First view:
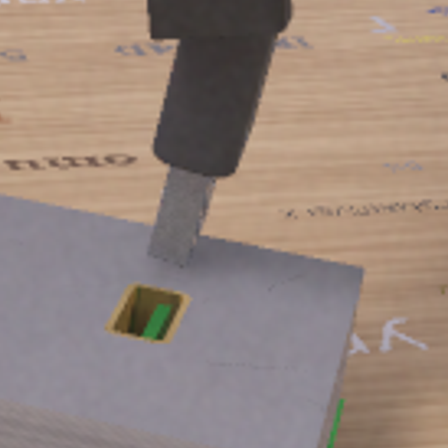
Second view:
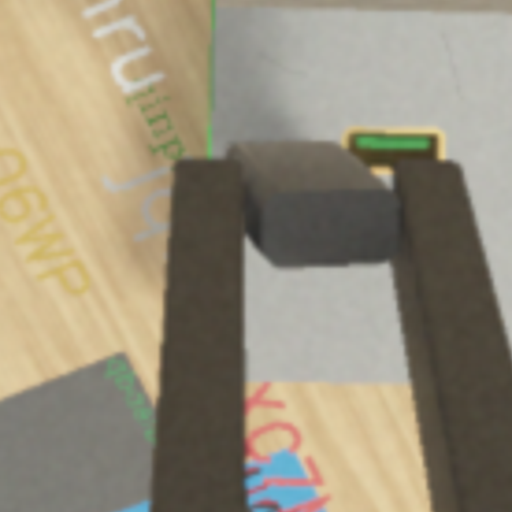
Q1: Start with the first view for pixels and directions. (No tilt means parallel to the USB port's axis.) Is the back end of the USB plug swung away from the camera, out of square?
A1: No

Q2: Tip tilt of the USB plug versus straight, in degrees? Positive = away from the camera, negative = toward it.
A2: +9°

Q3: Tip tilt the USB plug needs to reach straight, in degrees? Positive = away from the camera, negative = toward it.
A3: -9°

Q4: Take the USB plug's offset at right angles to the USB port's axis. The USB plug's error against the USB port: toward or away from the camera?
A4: Away

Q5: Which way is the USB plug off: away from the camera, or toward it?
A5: away

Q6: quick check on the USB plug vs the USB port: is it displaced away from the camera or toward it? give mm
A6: away from the camera, 17 mm

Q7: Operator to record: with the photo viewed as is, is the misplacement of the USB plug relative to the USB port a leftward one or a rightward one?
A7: Rightward

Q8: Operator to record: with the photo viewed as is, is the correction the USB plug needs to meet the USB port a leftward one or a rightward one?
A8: Leftward

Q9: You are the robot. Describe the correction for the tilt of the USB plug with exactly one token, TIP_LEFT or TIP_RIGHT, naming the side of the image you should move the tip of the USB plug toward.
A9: TIP_RIGHT
